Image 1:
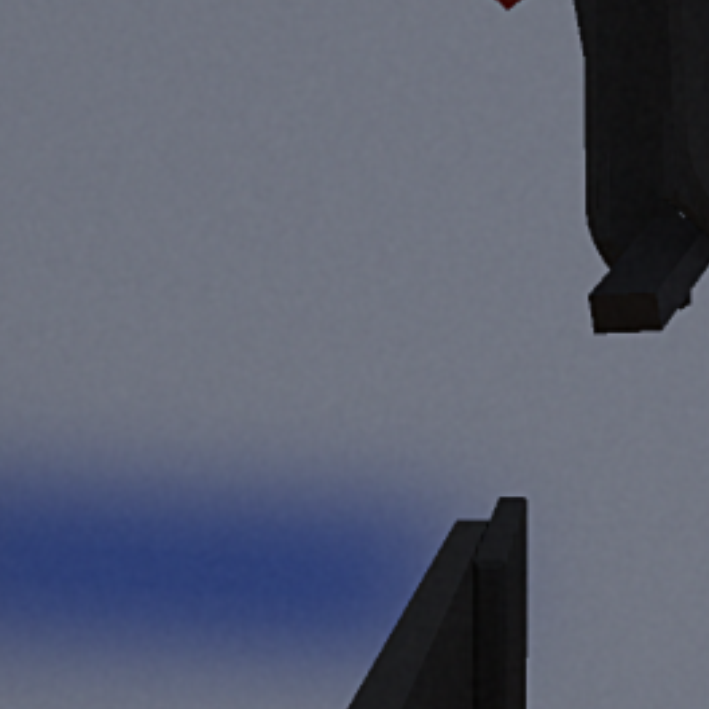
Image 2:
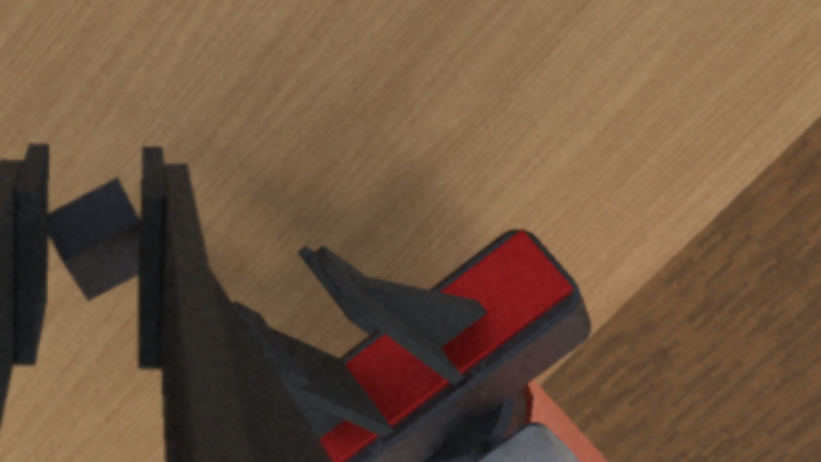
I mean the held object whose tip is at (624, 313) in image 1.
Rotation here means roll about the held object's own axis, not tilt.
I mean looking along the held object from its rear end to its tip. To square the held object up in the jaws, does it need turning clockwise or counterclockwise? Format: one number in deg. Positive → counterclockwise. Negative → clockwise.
-29
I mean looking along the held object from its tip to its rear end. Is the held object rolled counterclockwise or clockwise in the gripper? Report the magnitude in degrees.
29° clockwise
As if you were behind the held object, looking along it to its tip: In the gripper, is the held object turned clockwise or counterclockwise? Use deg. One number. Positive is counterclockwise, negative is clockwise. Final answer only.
+29
